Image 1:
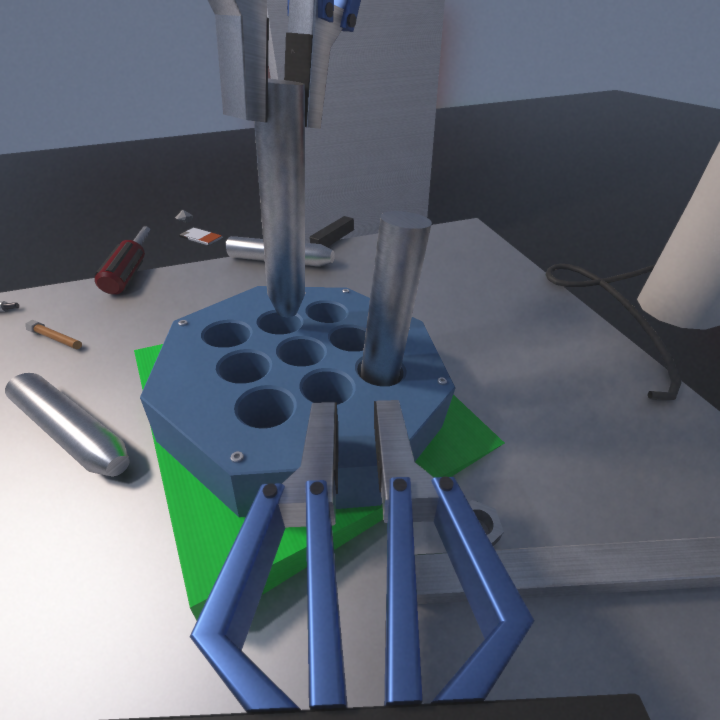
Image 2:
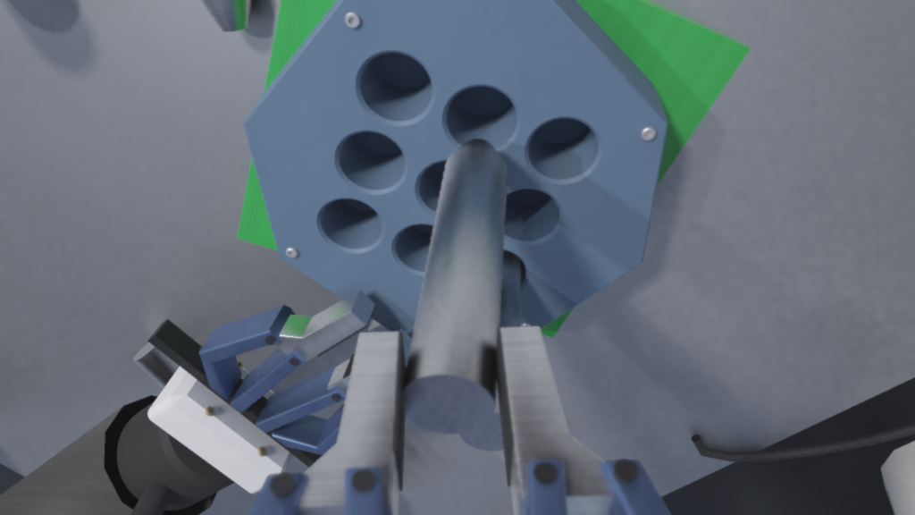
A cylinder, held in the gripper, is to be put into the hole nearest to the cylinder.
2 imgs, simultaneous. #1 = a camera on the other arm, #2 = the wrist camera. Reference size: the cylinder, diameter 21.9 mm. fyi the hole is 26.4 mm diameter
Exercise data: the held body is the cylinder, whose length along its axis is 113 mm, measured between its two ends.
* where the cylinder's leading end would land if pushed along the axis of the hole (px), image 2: (479,139)

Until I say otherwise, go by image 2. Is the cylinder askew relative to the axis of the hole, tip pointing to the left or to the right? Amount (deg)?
1° right
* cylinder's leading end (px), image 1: (287,311)

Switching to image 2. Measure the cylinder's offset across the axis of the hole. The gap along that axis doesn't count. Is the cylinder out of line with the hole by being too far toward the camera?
No

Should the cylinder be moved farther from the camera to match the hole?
No
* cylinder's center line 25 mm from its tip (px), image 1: (285,274)
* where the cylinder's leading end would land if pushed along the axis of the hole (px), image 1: (287,326)
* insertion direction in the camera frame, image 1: [-0.10, 0.78, 0.62]
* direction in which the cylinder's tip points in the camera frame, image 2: [0.09, -0.64, 0.77]
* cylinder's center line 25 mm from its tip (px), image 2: (473,192)
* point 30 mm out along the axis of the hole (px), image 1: (278,278)

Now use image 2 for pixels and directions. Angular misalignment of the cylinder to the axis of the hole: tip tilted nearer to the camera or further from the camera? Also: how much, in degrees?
1° nearer

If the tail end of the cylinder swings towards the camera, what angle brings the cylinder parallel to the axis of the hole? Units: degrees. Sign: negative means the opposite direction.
1
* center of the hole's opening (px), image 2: (481,121)
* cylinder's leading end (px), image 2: (478,153)
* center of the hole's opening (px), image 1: (280,321)
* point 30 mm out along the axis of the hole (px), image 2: (477,163)

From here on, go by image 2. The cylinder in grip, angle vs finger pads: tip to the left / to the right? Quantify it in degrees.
7° right
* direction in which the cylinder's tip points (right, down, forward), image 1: [-0.09, 0.77, 0.63]
